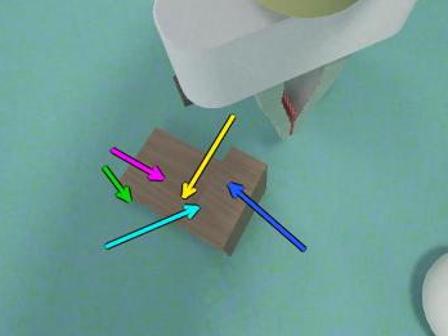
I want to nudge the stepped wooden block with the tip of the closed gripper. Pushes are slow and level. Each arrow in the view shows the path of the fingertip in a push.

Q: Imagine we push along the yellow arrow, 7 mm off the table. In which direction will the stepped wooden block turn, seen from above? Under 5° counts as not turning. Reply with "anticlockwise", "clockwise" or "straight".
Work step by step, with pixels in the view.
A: The push goes from [232, 116] to [184, 196].
In the view, it goes mostly down.
The center of mass is at [213, 196]. Projected to the push's height, it's at [216, 201].
The push's line passes left of the center of mass.
Pushing down, left of the center of mass, turns it counterclockwise.
Answer: anticlockwise
